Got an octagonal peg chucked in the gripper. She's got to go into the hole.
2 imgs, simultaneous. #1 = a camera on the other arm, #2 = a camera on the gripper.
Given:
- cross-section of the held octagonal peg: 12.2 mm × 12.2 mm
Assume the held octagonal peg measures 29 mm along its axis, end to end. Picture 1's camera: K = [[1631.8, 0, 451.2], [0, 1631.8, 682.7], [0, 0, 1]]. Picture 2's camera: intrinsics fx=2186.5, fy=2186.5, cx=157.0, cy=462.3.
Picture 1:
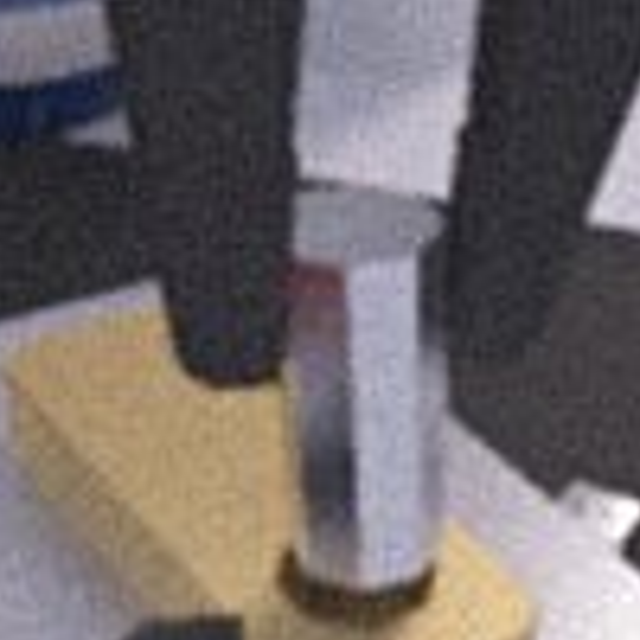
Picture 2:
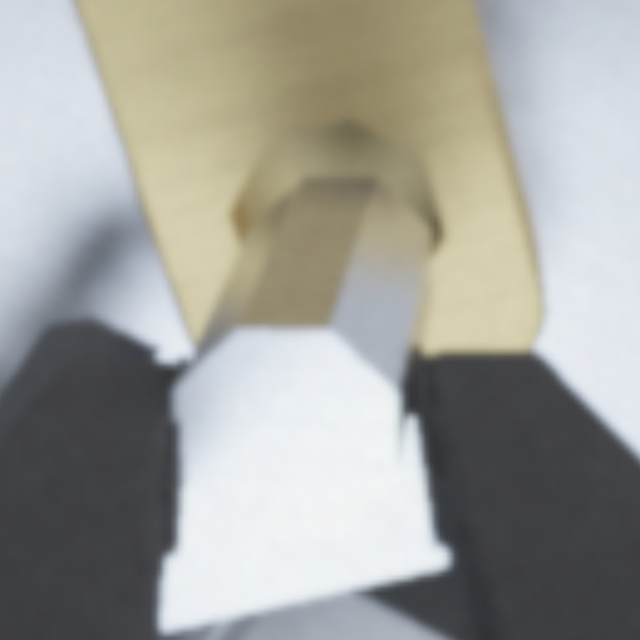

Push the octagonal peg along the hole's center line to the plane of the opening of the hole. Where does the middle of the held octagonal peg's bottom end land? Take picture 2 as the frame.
(342, 242)
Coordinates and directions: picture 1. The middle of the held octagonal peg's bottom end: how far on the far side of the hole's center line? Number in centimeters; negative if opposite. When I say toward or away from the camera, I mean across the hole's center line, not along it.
-0.11
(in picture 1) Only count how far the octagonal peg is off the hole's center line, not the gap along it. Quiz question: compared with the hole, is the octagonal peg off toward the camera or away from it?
Toward it
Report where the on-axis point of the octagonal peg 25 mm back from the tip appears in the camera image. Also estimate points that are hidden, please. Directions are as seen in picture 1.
(356, 277)
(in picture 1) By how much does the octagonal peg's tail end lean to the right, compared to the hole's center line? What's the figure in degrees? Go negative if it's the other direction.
-4
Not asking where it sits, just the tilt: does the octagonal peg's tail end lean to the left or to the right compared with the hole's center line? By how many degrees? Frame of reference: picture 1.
left, 4°
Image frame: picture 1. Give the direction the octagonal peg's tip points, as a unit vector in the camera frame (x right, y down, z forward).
[0.00, 0.73, 0.68]
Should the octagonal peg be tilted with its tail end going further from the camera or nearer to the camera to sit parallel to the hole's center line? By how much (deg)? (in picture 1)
0°
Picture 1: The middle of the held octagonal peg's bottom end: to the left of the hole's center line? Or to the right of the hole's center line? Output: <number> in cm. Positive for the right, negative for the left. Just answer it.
+0.08
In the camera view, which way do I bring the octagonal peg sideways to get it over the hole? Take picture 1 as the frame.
To the left
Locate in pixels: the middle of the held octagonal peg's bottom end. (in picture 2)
(340, 266)
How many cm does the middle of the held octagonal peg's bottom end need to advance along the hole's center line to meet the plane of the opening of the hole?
0.47 cm
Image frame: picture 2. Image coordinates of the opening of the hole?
(336, 224)
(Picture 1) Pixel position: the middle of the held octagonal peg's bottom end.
(367, 540)
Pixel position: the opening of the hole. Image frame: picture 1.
(356, 574)
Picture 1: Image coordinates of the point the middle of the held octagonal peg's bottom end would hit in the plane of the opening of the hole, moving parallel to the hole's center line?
(364, 582)
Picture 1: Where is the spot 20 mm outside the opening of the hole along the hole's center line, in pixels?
(366, 380)
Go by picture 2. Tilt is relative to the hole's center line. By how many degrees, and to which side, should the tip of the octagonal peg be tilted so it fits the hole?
4° to the left
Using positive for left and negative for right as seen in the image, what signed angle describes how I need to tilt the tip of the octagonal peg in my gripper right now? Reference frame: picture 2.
4°
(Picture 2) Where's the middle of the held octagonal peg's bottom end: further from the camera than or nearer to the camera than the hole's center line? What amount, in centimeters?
further, 0.12 cm
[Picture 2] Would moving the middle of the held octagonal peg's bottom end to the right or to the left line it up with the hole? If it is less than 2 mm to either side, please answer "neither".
neither
